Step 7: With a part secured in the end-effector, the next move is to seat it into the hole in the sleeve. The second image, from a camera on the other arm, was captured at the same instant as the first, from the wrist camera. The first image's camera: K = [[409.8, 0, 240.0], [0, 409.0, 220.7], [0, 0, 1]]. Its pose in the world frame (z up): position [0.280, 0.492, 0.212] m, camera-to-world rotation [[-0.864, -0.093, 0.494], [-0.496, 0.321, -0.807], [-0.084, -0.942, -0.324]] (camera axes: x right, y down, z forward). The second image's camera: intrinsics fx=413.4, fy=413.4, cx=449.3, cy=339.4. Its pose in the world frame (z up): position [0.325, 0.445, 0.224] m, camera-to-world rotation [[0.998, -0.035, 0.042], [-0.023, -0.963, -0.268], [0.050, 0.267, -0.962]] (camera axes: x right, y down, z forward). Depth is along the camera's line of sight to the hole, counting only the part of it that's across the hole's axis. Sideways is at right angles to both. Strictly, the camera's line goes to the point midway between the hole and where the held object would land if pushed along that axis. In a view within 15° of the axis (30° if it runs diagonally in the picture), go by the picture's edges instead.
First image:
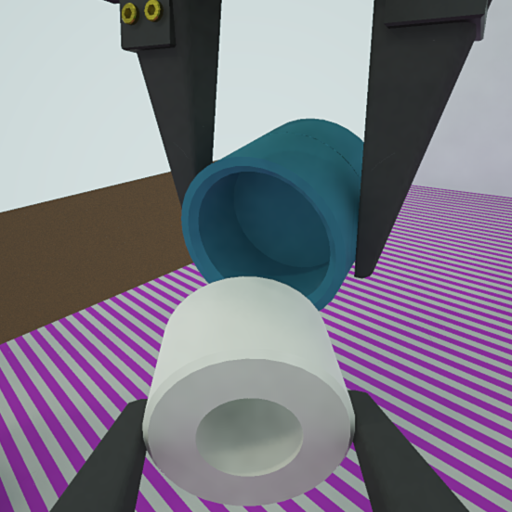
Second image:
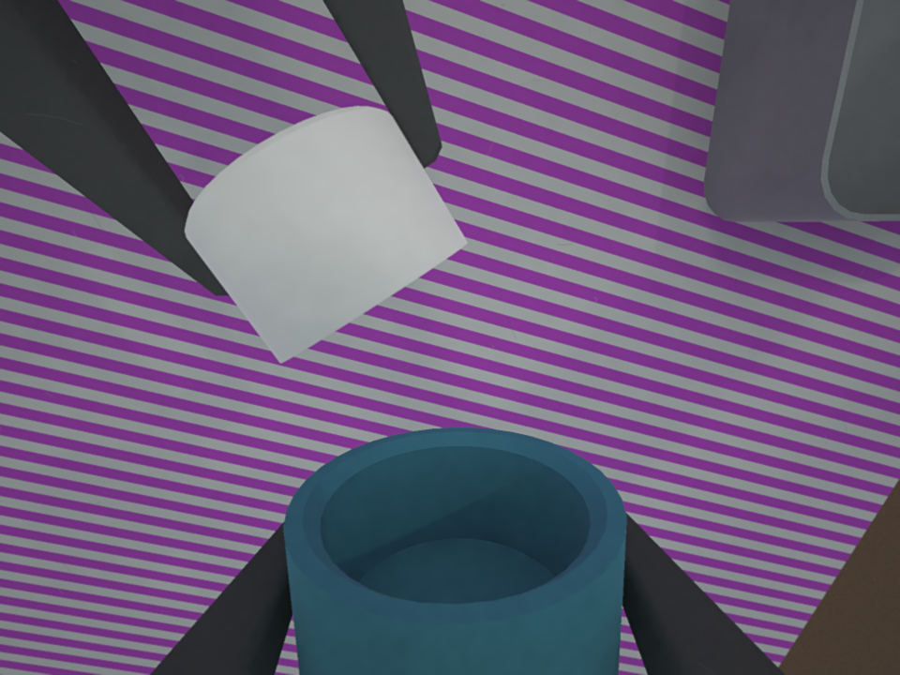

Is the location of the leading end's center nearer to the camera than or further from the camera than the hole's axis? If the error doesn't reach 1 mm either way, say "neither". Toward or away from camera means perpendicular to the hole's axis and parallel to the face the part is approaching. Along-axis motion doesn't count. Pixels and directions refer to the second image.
further
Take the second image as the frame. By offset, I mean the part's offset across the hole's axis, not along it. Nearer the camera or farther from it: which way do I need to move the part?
Nearer the camera.
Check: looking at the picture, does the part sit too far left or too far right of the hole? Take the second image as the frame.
Too far left
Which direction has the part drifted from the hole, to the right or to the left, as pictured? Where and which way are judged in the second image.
It has drifted to the left.
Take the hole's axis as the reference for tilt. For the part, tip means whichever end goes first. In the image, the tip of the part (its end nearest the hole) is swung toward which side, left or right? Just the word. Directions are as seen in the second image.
right
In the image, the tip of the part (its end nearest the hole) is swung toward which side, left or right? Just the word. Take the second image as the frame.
right
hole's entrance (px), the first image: [255, 244]
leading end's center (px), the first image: [245, 348]
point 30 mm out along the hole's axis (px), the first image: [185, 314]
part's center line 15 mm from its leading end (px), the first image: [248, 409]
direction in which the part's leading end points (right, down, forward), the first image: [-0.02, -0.38, 0.93]
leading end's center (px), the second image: [376, 300]
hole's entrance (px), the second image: [454, 488]
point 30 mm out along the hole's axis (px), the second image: [448, 278]
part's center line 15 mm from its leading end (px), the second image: [316, 212]
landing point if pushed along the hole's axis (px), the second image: [385, 466]
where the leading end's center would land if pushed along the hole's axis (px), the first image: [297, 277]
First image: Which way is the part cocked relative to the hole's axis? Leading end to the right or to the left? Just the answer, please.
left
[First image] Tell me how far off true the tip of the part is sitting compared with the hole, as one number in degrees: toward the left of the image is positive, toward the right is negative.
22°
